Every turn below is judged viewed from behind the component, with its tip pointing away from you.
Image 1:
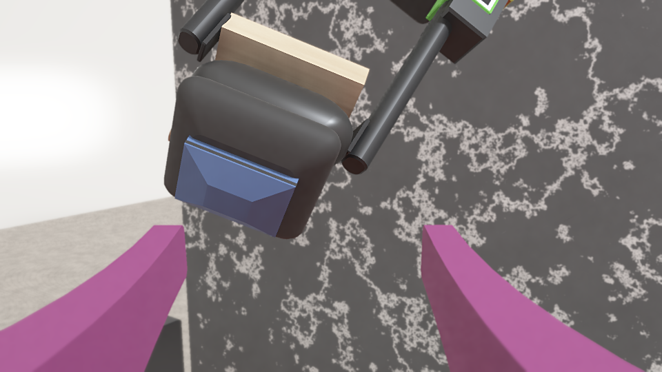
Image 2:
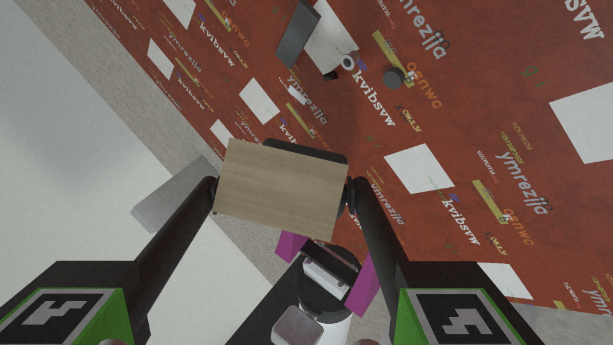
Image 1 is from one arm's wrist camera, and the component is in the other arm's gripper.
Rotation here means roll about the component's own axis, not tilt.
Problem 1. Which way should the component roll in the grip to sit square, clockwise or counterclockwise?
counterclockwise

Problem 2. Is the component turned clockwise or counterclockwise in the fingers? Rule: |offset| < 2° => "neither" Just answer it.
clockwise
